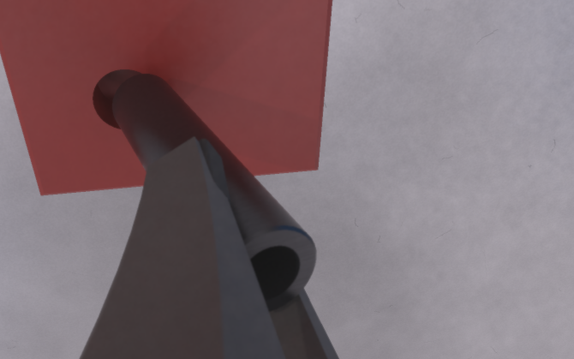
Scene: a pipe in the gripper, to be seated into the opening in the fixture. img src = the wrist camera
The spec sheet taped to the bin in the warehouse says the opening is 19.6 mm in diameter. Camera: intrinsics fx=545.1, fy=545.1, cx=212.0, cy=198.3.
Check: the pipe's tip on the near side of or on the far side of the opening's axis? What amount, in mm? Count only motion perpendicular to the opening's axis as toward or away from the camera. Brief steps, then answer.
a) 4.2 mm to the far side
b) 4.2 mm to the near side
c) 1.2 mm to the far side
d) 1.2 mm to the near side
Tip at [144, 104], opening at [126, 100]
Gap along the axis ≈ 4.5 mm
Pushed straight in, it lands at [144, 98]
Its miss has a component of 3.6 px to the near side
Scale that way ≈ 3.11 px/mm
Offset = 3.6 / 3.11 = 1.2 mm
So: d
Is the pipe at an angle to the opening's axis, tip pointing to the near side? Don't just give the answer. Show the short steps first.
Tip at [144, 104]
50 mm back along its center line: [204, 185]
If it were straight, that would be at [143, 209]
The difference has a component of 20.9 px to the near side
At about 3.8 px/mm, that's 20.9 / 3.8 = 5.5 mm
Its back end leans asin(5.5 / 50) = 6° that way, so its tip points to the far side
So: no
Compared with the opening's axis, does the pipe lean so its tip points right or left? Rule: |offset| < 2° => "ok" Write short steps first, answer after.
Tip at [144, 104]
50 mm back along its center line: [204, 185]
If it were straight, that would be at [143, 209]
The difference has a component of 59.3 px right
At about 4.67 px/mm, that's 59.3 / 4.67 = 12.7 mm
Its back end leans asin(12.7 / 50) = 15° that way, so its tip points left
So: left
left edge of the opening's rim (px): [92, 98]
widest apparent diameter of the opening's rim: 67 px
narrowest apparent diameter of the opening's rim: 60 px
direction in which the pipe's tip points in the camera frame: [-0.36, -0.48, 0.80]
